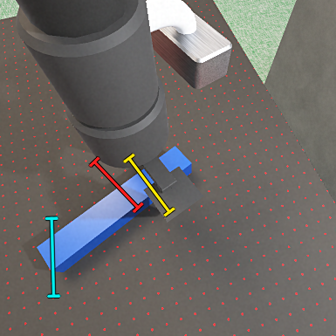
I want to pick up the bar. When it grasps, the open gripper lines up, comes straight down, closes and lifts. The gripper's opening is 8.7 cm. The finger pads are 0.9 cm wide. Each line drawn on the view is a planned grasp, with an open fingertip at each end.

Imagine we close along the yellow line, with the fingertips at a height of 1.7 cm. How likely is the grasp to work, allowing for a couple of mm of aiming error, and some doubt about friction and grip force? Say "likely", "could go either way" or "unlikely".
likely
